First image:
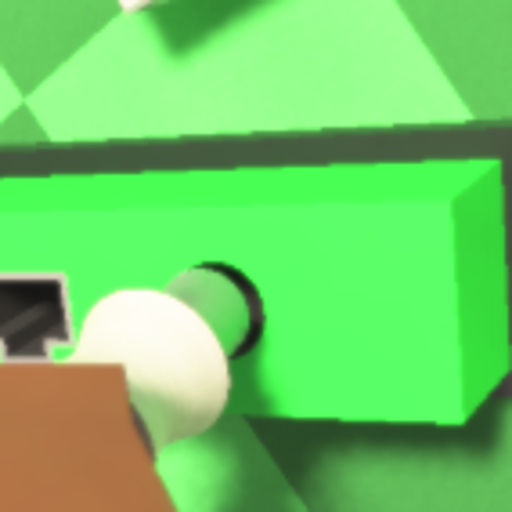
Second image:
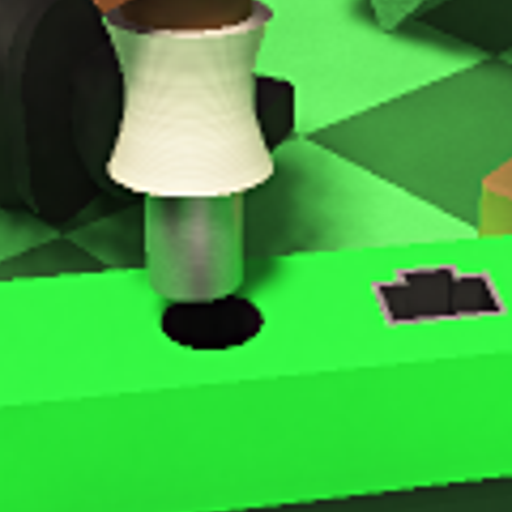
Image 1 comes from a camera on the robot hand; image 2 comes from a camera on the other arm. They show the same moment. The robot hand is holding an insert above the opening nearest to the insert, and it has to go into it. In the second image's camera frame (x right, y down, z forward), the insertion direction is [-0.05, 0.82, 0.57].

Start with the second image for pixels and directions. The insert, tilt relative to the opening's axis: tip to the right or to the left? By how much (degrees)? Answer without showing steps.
0.6° left
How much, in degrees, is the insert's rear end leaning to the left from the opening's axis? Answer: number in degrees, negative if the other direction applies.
-0.6
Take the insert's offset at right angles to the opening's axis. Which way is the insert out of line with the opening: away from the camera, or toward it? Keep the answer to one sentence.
It is out of line toward the camera.
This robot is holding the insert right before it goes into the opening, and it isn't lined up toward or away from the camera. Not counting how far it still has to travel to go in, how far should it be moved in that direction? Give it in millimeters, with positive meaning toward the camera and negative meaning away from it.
-2.3 mm
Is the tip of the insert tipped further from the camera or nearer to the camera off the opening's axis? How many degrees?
7.8° nearer
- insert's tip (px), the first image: (207, 310)
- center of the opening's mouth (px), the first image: (218, 311)
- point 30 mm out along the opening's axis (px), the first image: (89, 405)
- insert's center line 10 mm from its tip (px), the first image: (165, 352)
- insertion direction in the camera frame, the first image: [0.49, -0.41, 0.77]
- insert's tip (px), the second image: (194, 282)
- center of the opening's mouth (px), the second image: (212, 321)
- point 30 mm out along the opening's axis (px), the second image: (203, 69)
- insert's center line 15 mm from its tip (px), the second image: (190, 148)
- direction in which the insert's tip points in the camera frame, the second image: [-0.04, 0.89, 0.45]
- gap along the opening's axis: 6.5 mm
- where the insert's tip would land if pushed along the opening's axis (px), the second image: (196, 333)
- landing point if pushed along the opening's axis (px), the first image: (232, 292)
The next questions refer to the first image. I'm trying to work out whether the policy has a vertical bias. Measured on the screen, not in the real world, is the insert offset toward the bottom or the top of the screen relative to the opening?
Top
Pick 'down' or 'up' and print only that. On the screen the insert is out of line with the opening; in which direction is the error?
up
